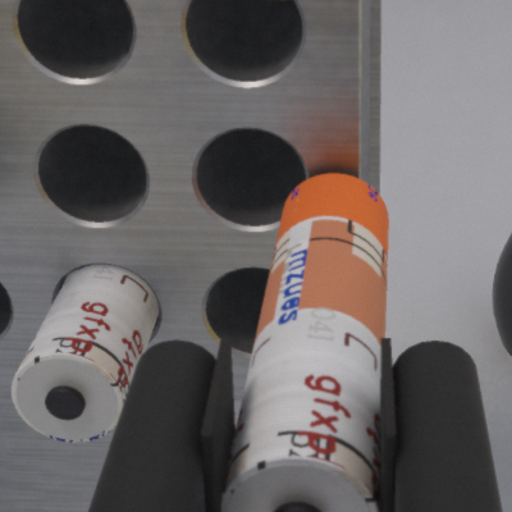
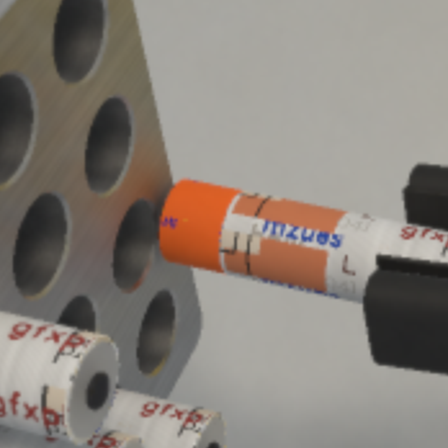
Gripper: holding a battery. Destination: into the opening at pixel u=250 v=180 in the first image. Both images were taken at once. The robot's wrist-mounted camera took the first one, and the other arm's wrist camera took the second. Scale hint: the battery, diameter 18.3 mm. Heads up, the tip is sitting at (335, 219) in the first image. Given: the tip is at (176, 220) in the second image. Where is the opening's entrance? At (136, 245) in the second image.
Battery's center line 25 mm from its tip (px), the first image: (324, 307)
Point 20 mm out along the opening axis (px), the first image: (232, 244)
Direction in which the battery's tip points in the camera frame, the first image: [0.05, -0.39, 0.92]
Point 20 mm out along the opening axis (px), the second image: (225, 264)
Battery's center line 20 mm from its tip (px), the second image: (262, 238)
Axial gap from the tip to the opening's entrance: 1.4 mm
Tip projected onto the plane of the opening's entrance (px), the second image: (170, 218)
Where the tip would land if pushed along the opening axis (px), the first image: (336, 214)
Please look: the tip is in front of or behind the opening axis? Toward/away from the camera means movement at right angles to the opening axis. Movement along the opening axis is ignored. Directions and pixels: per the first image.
Behind
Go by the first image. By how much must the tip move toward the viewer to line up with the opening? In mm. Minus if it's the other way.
3.3
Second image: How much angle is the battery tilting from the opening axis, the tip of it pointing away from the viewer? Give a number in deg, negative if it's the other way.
0.0
